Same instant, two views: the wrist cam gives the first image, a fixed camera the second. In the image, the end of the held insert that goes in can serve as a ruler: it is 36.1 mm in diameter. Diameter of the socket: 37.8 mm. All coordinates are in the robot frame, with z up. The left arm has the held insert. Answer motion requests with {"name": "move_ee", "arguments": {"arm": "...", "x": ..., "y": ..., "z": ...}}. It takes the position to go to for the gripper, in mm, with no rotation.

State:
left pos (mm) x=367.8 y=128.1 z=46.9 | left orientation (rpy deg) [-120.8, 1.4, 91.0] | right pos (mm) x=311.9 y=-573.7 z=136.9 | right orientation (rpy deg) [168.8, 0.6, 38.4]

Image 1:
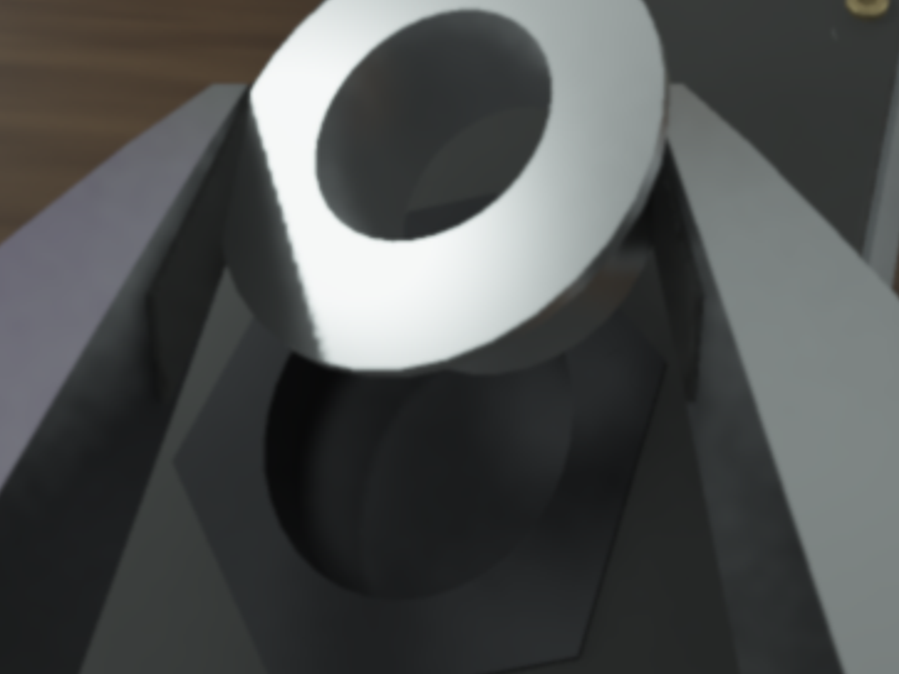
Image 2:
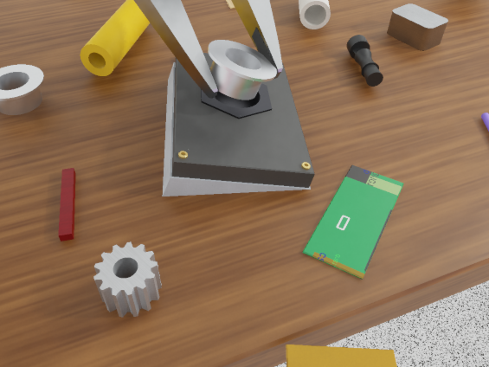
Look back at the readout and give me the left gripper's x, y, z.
x=367.8 y=128.1 z=46.9
